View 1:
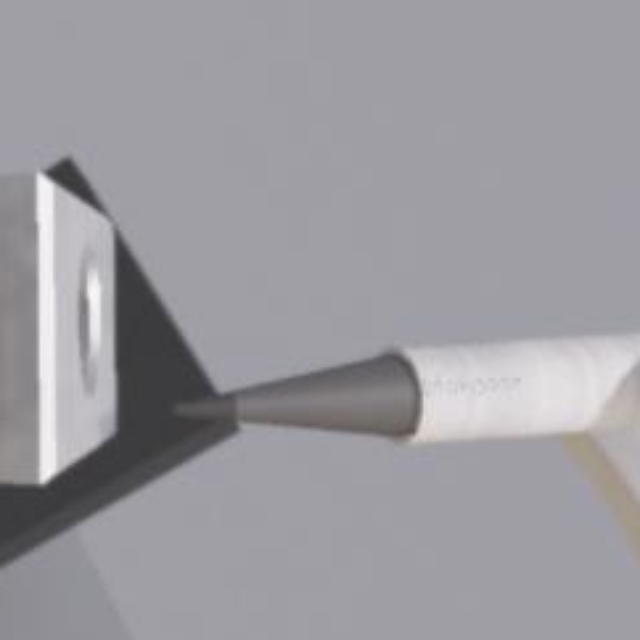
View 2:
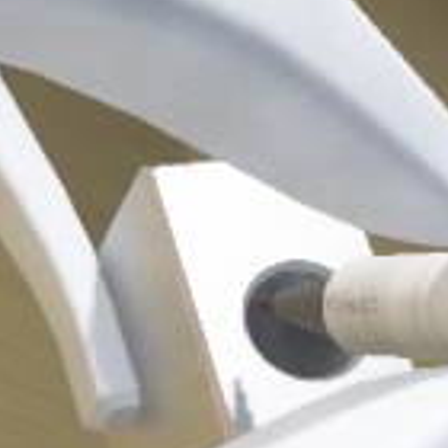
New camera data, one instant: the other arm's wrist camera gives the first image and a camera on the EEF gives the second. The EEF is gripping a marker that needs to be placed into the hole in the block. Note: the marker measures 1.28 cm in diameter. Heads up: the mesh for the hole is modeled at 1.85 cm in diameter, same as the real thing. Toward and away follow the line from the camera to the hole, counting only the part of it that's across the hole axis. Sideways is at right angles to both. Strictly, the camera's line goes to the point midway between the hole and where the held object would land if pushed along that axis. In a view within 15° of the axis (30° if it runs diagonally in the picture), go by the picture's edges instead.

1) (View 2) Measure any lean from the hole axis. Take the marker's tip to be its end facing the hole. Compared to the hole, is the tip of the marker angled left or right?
Left.
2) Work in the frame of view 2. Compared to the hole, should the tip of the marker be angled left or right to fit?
Right.
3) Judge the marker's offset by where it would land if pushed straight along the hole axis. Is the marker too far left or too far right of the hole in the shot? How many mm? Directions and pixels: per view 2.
Left, 7 mm
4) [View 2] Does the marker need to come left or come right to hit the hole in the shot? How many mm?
Right, 7 mm
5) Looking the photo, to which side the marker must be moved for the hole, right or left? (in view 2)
Right
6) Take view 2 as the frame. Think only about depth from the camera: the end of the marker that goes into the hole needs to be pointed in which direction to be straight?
Toward the camera
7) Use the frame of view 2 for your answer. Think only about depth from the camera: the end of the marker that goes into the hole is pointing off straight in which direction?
Away from the camera
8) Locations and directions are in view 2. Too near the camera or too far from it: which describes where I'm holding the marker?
Too near the camera.
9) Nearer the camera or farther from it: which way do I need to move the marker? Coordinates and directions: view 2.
Farther from it.
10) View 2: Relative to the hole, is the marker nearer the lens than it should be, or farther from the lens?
Nearer
